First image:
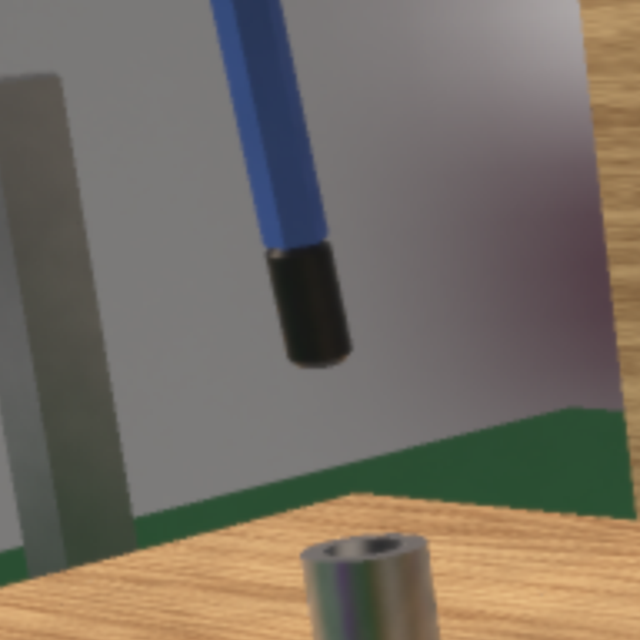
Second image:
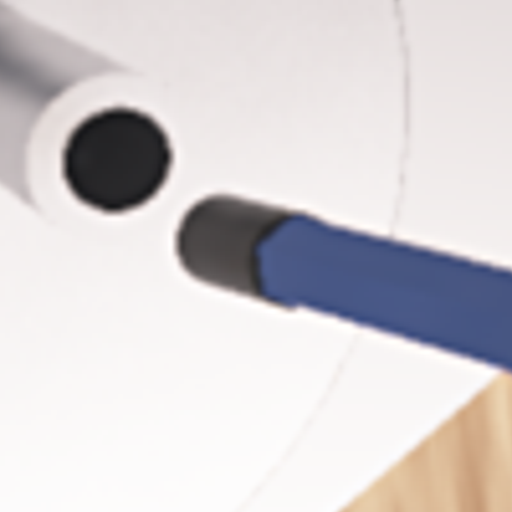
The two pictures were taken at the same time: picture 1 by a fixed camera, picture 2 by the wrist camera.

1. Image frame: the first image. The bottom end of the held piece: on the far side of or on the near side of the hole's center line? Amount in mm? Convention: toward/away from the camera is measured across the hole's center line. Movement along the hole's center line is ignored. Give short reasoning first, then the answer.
The first image: leading end at (322, 361), hole at (364, 547)
The second image: leading end at (214, 238), hole at (117, 160)
Let g be the gap along the axis, d the offset away from the first image's camera, and s the offset to the right in the first image
s ≈ -1.8 mm
In the first image it looks 21.6 mm out along the axis: 0.98 g + 0.2 d = 21.6
In the second image it looks 1.2 mm across the axis (down is positive): 1.0 d + 0.03 s = 1.2
Solving: g = 21.8 mm, d = 1.3 mm
Answer: 1.3 mm to the far side
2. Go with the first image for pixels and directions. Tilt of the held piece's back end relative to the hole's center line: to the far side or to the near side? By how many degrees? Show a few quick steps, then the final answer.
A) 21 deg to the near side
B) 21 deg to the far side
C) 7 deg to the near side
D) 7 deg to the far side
If it were straight, the held piece would be seen about 82° from end-on
It's seen about 75° from end-on
Its back end leans 82 - 75 = 7° to the near side, so its leading end points to the far side
Answer: C
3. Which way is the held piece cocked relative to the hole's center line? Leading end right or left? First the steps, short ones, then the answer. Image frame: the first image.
Leading end at (322, 361)
30 mm back along its center line: (266, 101)
If it were straight, that would be at (284, 95)
The difference has a component of 17.7 px left
At about 9.29 px/mm, that's 17.7 / 9.29 = 1.9 mm
Its back end leans asin(1.9 / 30) = 4° that way, so its leading end points right
Answer: Right
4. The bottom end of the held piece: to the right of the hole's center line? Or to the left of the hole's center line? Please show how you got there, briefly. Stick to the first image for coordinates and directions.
Leading end at (322, 361), hole at (364, 547)
Gap along the axis ≈ 21.8 mm
Pushed straight in, it lands at (348, 546)
Its miss has a component of 15.7 px left
Scale that way ≈ 8.8 px/mm
Offset = 15.7 / 8.8 = 1.8 mm
Answer: Left
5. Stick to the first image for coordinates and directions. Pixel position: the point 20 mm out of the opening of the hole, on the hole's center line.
(340, 377)
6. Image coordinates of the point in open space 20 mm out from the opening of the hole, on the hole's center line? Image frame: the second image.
(196, 208)
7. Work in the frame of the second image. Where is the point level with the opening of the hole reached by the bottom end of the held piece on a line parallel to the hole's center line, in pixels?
(127, 183)
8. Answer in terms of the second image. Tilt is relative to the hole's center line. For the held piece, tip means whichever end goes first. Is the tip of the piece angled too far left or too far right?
Too far left
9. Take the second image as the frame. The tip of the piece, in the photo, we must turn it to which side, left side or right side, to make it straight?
right
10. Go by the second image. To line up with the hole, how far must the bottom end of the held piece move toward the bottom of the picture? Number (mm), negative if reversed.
-2.1
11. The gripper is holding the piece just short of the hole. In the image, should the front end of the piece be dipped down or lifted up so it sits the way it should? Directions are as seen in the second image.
up
